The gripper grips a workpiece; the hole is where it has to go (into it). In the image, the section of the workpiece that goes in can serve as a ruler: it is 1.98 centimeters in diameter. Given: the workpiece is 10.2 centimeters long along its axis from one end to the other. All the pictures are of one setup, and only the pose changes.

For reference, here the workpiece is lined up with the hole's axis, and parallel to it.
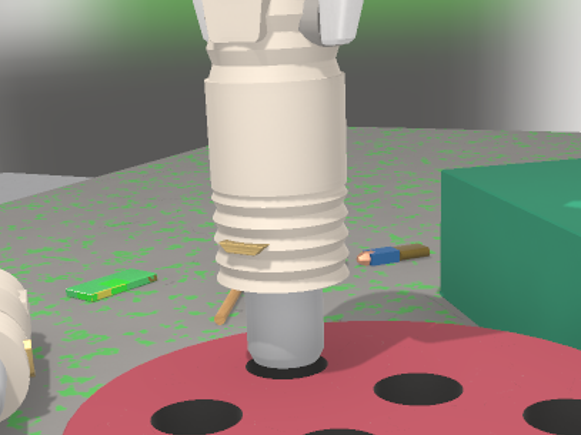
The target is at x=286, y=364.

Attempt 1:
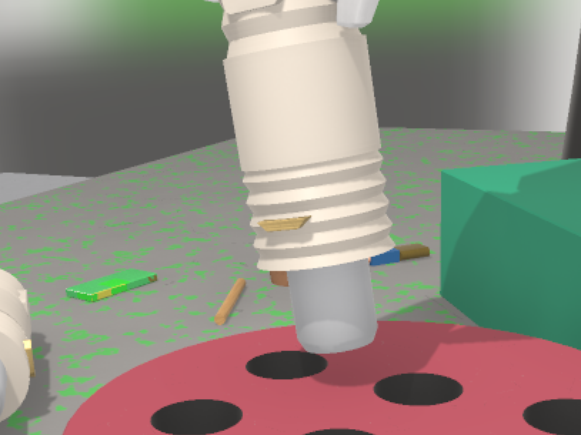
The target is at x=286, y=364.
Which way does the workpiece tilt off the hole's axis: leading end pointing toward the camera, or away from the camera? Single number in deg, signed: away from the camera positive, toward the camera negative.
-6
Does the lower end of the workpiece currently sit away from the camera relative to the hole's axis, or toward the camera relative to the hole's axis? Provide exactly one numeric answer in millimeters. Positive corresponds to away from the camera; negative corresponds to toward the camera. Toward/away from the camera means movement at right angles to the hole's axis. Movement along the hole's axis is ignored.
-12.1
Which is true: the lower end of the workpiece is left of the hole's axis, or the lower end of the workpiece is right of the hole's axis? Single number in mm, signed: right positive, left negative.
13.3
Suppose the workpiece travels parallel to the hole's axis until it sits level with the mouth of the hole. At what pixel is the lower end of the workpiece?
x=340, y=379

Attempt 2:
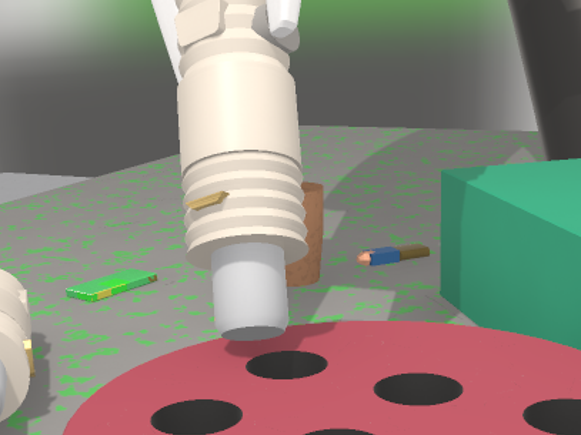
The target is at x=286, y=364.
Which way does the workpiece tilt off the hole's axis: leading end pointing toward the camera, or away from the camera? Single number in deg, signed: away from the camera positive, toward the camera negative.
-31
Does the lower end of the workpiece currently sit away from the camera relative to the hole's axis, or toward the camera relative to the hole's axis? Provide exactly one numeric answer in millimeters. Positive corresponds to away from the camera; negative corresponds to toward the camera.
9.6
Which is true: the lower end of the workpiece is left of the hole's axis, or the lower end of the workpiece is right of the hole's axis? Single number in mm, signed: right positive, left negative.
-8.5
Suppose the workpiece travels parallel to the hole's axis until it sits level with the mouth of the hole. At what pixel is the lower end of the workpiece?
x=253, y=353

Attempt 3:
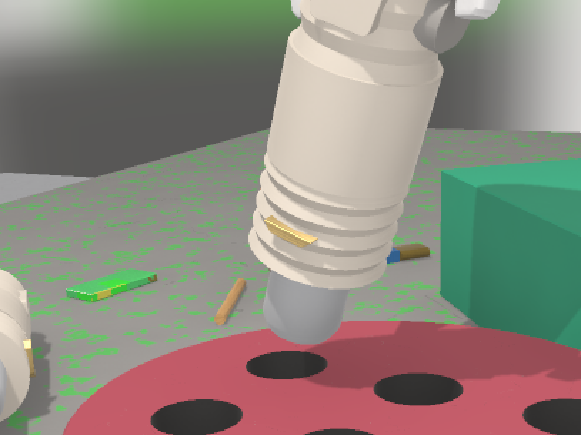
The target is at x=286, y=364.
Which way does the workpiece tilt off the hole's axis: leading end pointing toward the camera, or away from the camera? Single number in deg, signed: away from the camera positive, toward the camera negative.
17
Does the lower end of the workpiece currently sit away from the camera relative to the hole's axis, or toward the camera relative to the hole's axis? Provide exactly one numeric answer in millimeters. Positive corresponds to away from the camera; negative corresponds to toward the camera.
-6.2
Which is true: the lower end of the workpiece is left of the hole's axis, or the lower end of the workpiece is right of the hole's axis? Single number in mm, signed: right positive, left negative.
3.6
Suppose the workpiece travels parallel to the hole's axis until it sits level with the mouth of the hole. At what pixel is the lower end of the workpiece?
x=301, y=372

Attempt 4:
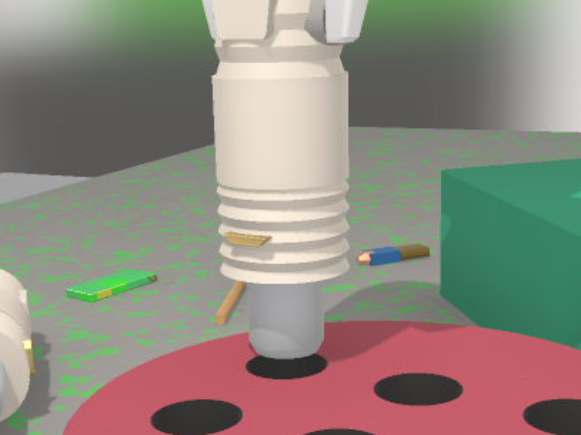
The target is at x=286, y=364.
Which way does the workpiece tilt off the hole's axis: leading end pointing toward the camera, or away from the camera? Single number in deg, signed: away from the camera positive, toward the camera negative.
-1
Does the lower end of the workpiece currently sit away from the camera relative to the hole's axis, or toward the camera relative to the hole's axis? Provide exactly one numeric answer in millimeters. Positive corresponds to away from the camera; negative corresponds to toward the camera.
7.2
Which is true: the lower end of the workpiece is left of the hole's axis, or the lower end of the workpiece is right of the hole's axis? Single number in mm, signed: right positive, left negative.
0.2
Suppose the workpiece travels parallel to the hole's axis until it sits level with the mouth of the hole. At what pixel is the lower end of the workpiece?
x=287, y=355

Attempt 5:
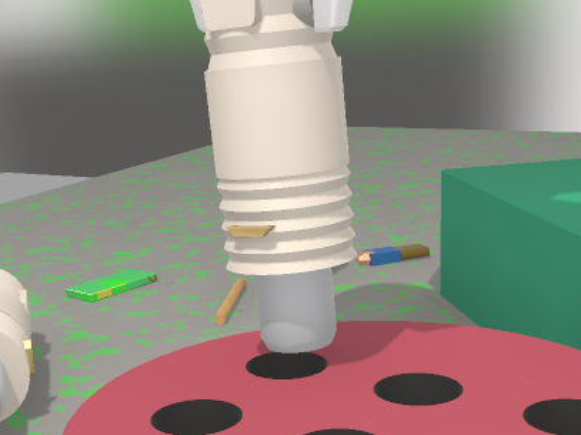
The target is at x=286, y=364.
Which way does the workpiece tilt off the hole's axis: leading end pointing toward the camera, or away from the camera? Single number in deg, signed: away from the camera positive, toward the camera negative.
-4
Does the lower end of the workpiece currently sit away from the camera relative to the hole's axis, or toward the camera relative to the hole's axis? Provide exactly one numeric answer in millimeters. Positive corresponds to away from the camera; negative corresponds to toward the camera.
2.7
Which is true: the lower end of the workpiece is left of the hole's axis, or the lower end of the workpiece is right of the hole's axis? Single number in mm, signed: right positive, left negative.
3.6
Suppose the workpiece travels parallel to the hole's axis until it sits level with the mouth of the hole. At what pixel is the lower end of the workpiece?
x=300, y=360

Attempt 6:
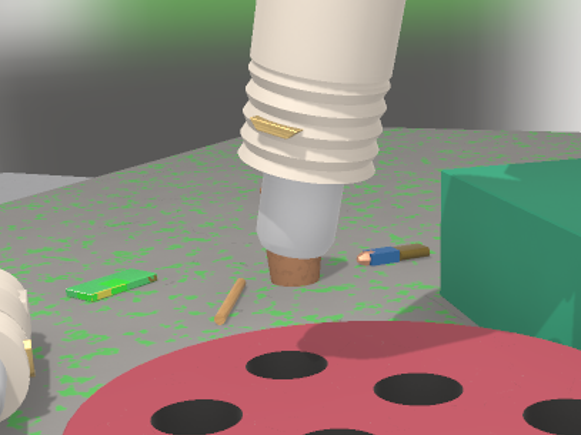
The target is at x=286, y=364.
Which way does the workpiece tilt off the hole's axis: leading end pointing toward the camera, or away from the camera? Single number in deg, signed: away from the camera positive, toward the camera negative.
8
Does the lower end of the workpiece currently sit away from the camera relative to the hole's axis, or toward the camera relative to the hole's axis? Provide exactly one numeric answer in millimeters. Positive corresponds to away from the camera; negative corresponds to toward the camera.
2.3
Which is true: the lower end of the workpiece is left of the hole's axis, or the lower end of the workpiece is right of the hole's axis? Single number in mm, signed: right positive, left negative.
3.0
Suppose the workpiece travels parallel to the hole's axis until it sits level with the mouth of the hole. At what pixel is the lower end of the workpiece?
x=298, y=361

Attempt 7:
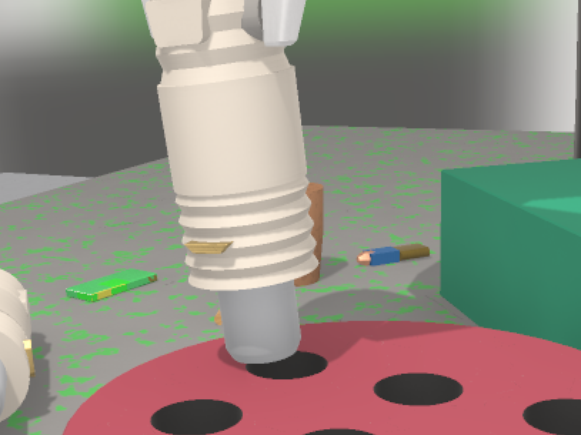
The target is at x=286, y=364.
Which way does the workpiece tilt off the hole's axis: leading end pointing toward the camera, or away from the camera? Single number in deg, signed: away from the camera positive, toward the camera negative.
0
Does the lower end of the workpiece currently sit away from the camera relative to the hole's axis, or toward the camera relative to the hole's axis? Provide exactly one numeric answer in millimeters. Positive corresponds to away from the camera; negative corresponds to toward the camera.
2.3
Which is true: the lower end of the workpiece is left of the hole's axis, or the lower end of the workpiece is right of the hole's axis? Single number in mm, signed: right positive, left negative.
-5.5
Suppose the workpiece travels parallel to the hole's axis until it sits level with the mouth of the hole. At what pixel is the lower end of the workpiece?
x=265, y=362
